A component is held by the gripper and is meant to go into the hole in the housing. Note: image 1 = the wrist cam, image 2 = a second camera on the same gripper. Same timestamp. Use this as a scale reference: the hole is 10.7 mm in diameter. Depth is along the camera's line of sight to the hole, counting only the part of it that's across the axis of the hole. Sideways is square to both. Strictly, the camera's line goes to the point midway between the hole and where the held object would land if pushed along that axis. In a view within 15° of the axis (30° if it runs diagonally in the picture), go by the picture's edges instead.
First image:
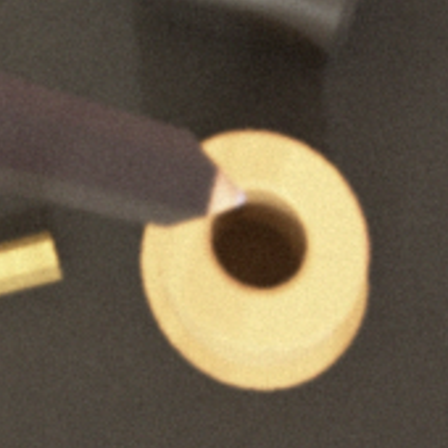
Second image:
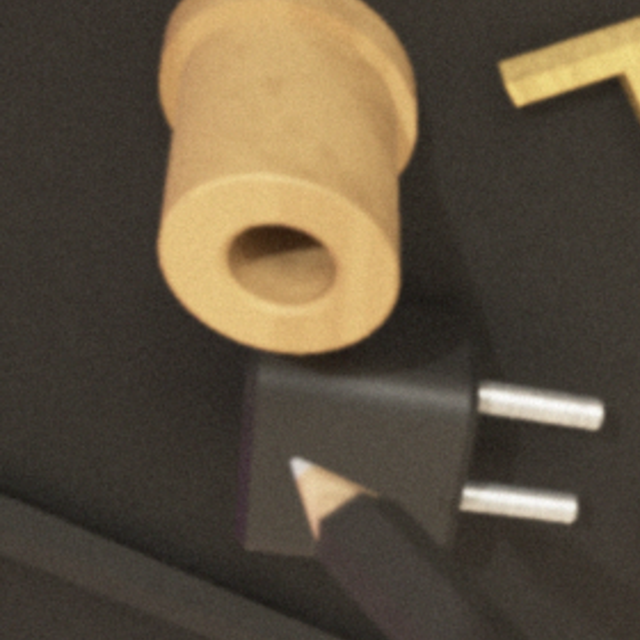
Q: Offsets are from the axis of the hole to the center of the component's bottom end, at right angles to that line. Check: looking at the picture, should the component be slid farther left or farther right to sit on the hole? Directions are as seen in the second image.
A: Farther left

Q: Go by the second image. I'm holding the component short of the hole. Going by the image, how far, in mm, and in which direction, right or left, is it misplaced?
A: 2.2 mm, right

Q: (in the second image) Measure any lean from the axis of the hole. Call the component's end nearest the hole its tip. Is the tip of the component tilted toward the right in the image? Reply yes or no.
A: no

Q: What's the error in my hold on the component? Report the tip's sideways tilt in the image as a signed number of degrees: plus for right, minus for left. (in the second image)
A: -27.9°

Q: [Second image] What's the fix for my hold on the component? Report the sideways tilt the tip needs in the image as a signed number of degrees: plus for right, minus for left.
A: 27.9°
